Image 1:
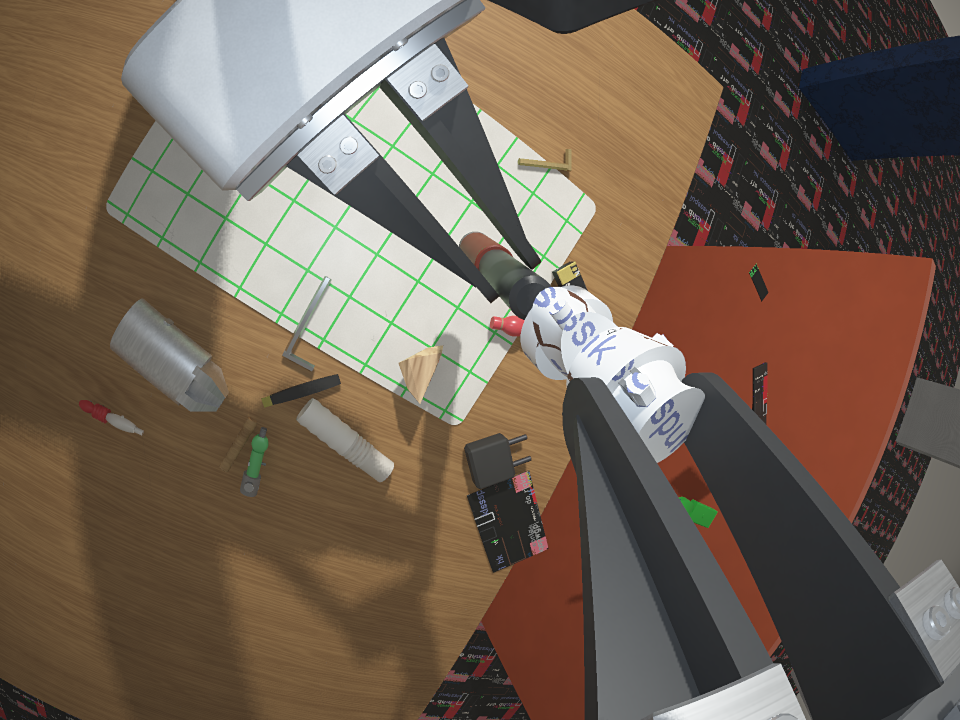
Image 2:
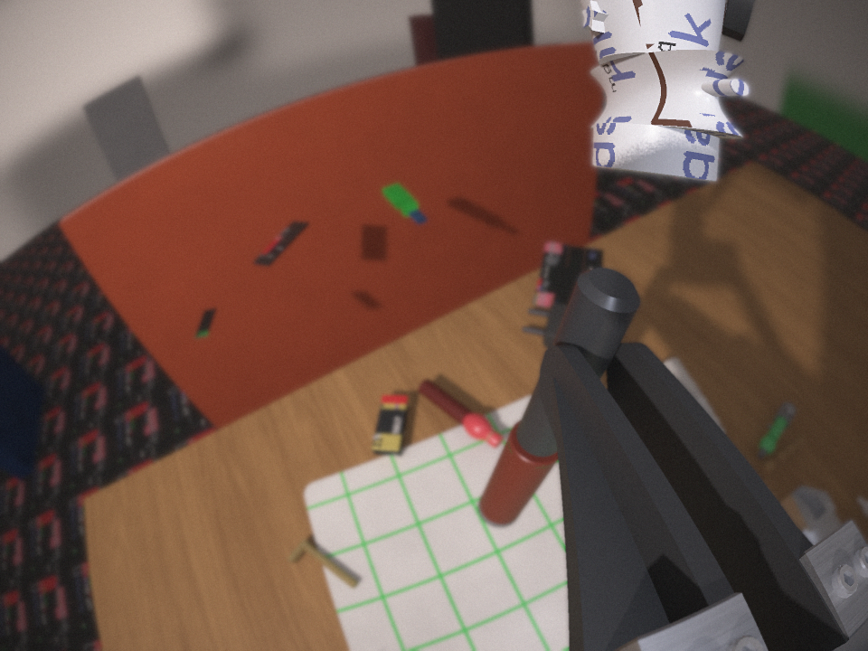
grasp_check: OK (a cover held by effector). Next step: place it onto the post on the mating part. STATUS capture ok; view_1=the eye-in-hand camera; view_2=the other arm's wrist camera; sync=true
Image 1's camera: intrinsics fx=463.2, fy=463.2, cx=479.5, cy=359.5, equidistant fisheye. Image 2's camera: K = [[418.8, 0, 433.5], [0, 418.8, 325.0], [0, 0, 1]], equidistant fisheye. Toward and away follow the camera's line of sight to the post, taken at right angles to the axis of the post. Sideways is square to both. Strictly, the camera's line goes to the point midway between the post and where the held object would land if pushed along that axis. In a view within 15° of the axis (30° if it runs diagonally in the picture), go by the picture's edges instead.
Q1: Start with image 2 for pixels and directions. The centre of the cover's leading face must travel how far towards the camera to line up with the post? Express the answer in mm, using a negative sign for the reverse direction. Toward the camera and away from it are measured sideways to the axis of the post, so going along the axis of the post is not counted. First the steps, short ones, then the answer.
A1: Image 2: leading end at x=654, y=172, post at x=612, y=282
Image 1: leading end at x=559, y=325, post at x=533, y=299
Let g be the gap along the axis, d the offset away from image 2's camera, and s the offset to the right in image 2
s ≈ 0.0 mm
In image 2 it looks 22.7 mm out along the axis: 0.86 g + 0.51 d = 22.7
In image 1 it looks 0.4 mm across the axis (down is positive): 0.75 d + 0.67 s = 0.4
Solving: g = 26.1 mm, d = 0.5 mm
So: 0.5
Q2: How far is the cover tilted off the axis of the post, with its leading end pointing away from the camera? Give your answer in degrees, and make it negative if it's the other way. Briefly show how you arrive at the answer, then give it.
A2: If it were straight, the cover would be seen about 75° from end-on
It's seen about 88° from end-on
Its rear end leans 88 - 75 = 13° away from the camera, so its leading end points towards the camera
So: -13
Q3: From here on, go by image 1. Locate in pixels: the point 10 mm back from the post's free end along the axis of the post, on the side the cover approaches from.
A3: x=542, y=308
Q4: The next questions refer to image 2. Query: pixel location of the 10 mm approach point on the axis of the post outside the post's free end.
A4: x=628, y=243
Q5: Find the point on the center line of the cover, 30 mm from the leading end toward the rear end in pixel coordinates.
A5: x=654, y=20
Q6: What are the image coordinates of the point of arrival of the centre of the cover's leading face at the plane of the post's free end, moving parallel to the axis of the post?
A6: x=613, y=281
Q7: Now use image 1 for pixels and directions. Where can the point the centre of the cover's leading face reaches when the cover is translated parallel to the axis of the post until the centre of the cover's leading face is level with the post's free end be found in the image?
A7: x=533, y=301
